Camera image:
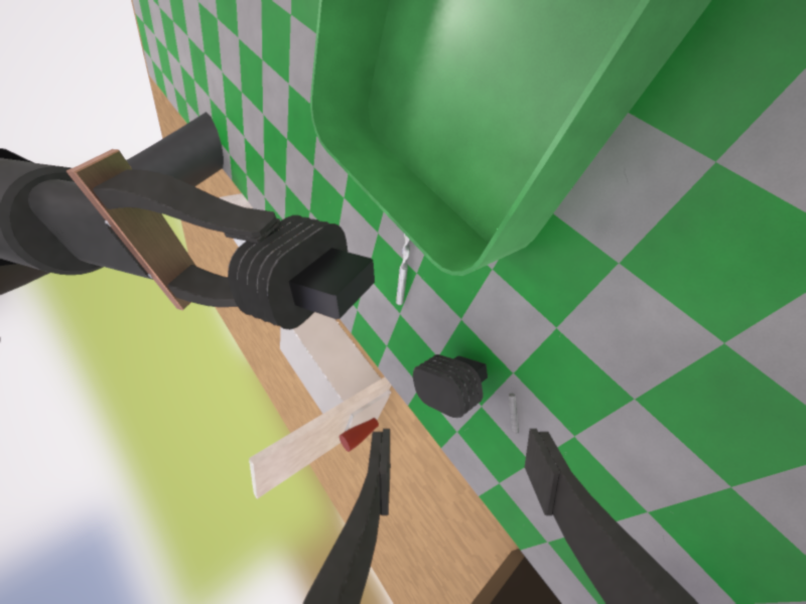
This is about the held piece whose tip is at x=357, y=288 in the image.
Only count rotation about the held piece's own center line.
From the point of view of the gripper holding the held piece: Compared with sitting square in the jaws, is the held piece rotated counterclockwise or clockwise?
counterclockwise
